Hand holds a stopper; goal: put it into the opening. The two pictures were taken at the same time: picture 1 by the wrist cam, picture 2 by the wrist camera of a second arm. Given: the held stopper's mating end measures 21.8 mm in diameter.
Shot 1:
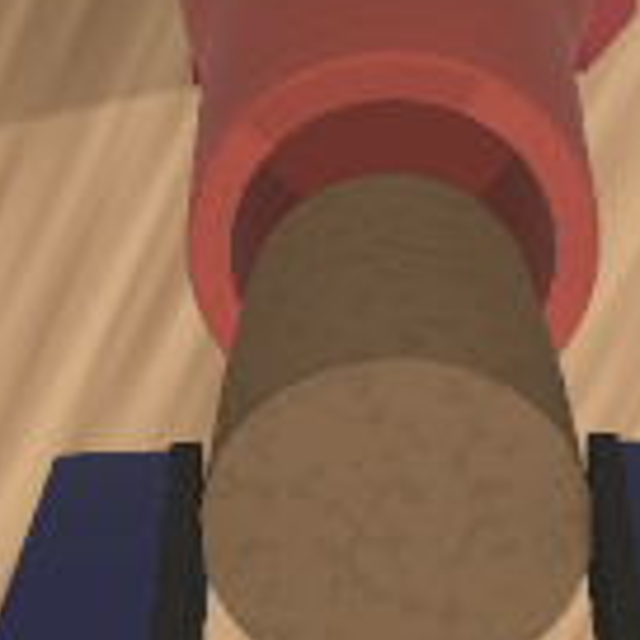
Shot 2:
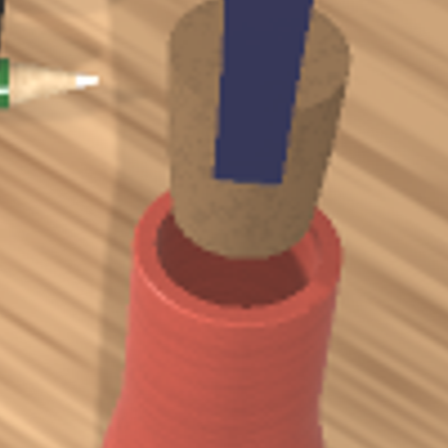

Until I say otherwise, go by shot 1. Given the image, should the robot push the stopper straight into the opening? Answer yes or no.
Yes. It's lined up and straight, so push it straight in.
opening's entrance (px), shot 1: x=393, y=255
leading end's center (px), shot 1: x=390, y=307
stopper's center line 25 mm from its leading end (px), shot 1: x=395, y=509
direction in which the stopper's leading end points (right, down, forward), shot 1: [-0.02, -0.65, 0.76]
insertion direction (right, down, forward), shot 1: [-0.01, -0.65, 0.76]
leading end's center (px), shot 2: x=242, y=206
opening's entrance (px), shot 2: x=238, y=246
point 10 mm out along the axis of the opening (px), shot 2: x=244, y=194
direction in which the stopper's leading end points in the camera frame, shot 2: [-0.09, 0.74, 0.67]
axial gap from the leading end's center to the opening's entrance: 7.3 mm
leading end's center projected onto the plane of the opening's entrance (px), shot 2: x=238, y=244
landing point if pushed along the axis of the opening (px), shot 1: x=388, y=256
